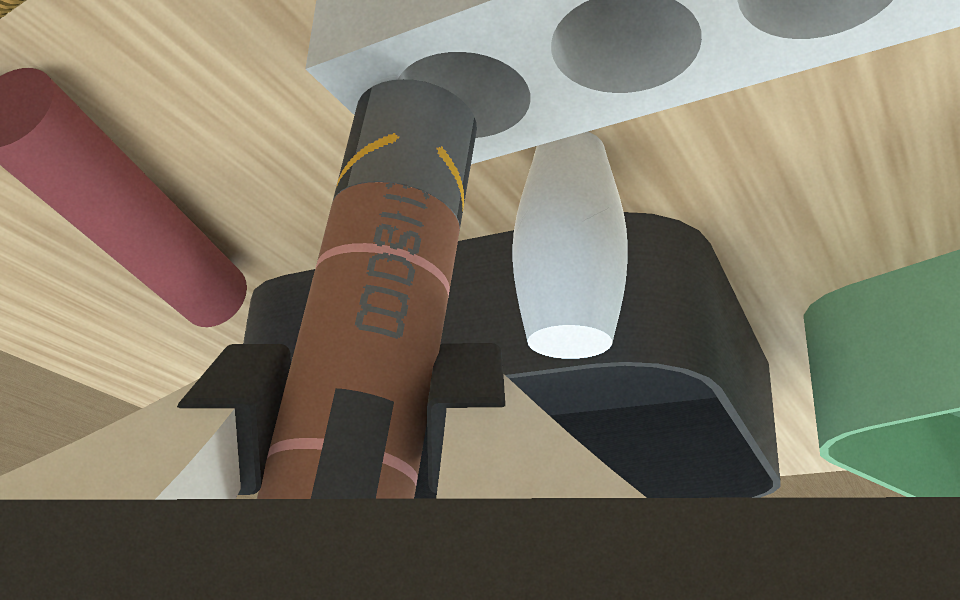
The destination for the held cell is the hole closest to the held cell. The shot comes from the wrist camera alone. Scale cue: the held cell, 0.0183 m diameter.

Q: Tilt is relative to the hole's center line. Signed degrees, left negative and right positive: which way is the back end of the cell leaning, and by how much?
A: -5°
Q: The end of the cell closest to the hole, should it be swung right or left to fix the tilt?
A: It should be swung left.
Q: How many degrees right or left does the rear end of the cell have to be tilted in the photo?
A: 5° right.
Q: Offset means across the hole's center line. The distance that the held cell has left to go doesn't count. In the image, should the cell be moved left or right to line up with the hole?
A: Right
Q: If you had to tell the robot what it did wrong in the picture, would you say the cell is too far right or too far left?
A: I'd say it's too far left.
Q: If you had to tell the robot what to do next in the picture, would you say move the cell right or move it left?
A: I'd say move it right.
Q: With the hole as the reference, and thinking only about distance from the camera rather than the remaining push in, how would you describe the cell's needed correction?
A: Closer to the camera
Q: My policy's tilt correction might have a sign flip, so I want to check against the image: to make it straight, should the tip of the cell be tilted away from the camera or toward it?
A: The tip should be tilted toward the camera.
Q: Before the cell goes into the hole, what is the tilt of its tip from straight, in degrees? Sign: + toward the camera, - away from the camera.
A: -3°
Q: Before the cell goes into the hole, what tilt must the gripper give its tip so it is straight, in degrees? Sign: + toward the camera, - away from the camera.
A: +3°
